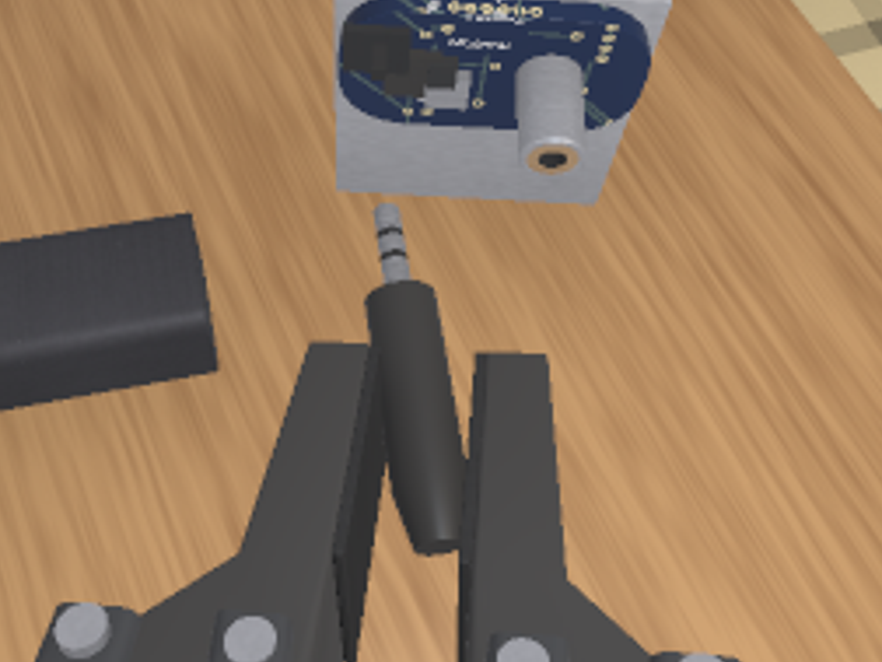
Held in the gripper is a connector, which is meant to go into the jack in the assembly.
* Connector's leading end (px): (385, 207)
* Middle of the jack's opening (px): (552, 159)
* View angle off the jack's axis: 56 degrees
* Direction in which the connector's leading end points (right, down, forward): [-0.14, -0.84, 0.52]
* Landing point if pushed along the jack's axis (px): (389, 132)
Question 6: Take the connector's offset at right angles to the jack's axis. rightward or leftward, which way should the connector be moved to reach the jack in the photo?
rightward
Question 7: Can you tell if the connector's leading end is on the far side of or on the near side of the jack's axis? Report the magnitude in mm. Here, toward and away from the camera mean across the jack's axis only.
6.7 mm to the near side
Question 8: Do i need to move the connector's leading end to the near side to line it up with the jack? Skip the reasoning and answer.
No
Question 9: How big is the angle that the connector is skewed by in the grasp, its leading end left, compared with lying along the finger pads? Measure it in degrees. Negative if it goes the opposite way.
13
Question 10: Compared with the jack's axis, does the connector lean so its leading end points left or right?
Left
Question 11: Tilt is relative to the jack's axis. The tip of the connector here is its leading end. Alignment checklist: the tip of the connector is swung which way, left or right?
left
